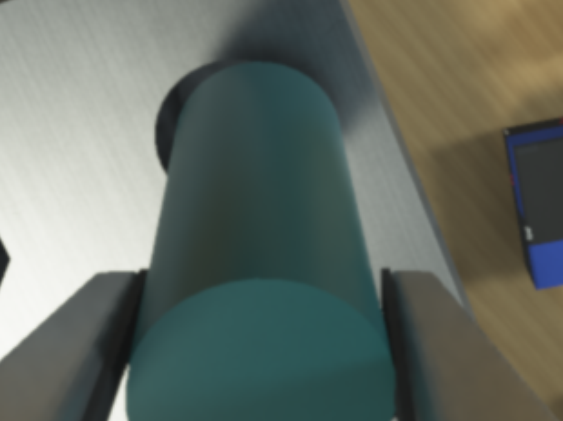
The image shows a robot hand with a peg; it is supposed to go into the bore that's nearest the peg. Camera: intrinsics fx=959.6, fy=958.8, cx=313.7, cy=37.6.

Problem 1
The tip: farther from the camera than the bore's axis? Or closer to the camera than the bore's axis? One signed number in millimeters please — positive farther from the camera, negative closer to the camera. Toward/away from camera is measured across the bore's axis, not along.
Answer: -2.7
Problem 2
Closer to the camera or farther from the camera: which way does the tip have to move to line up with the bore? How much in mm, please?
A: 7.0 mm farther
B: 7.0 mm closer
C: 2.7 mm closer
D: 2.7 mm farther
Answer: D
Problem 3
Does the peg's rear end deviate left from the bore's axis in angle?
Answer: No
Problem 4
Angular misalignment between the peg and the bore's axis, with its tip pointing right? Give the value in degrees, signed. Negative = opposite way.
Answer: -4
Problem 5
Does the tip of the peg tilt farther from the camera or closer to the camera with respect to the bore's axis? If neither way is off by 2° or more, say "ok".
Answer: Closer
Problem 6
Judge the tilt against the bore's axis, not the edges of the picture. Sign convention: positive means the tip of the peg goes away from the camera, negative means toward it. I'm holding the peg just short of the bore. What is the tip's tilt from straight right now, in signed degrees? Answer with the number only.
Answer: -3
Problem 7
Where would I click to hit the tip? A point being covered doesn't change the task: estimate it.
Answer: [258, 139]
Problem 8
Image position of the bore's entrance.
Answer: [235, 138]
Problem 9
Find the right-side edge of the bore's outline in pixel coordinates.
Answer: [315, 153]
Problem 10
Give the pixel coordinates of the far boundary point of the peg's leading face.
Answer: [243, 212]
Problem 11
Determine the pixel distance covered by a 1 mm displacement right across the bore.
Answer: 5.6
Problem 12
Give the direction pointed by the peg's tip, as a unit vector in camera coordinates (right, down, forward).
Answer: [-0.06, -0.29, 0.95]
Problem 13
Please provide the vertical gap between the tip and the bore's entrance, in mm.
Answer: 5.9
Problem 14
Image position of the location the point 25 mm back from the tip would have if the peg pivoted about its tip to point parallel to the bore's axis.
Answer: [249, 196]
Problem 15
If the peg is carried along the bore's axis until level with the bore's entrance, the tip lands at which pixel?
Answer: [260, 128]
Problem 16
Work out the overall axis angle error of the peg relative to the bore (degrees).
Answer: 5
